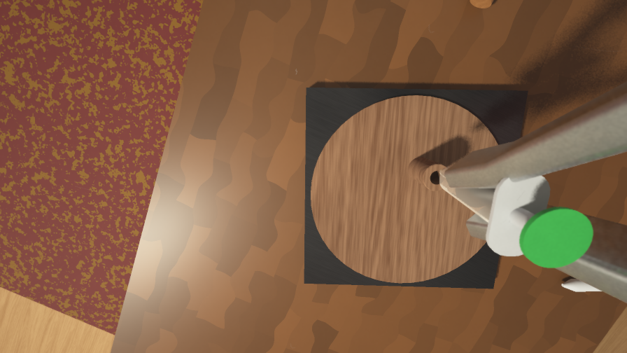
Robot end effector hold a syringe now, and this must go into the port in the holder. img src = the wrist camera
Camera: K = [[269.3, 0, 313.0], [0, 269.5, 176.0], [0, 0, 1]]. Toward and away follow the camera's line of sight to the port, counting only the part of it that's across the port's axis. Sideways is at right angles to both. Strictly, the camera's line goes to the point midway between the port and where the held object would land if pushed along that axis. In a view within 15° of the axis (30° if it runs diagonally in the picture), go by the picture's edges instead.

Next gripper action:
Tilt the syringe's tail end 3° toward the top of the picture, pivoting on its tip. Shift the syringe 4.1 mm toward the bottom of the picture and 5.3 mm to the far side. Then push it straight in.
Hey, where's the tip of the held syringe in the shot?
[443, 171]
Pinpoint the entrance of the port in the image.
[437, 177]
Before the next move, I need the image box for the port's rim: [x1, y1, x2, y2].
[430, 170, 444, 184]
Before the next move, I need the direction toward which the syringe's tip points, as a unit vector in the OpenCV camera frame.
[0.06, -0.26, 0.96]
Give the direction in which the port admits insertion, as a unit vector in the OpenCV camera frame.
[0.02, -0.21, 0.98]
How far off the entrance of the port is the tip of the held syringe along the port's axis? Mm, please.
13.2 mm
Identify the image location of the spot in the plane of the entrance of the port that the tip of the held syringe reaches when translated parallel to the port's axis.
[432, 167]
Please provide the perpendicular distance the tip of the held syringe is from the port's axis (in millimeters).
6.7 mm
